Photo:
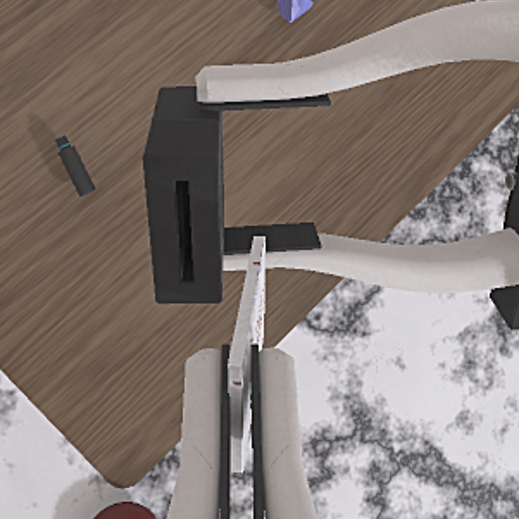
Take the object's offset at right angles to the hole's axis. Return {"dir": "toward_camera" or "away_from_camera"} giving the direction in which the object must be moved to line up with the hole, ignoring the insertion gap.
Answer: {"dir": "toward_camera"}

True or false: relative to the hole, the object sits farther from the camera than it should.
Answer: True

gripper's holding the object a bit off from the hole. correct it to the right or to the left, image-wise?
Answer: to the left

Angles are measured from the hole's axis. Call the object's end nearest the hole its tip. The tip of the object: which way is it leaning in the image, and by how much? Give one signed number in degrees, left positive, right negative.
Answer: -8°

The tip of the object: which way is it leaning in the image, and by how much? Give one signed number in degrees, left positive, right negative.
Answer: -8°

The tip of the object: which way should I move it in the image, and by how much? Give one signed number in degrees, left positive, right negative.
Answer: 8°
